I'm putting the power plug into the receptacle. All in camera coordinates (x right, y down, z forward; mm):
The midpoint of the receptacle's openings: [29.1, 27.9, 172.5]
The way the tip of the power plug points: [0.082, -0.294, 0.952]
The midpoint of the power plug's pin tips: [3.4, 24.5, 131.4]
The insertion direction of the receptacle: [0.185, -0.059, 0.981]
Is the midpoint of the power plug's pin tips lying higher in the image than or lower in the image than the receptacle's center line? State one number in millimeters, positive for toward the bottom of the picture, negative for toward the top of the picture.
-5.9
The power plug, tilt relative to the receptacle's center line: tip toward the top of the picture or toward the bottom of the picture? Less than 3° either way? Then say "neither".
up
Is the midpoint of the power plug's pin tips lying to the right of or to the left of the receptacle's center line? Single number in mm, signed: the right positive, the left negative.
-17.7
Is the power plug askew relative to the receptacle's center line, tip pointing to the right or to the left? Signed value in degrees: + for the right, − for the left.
-6
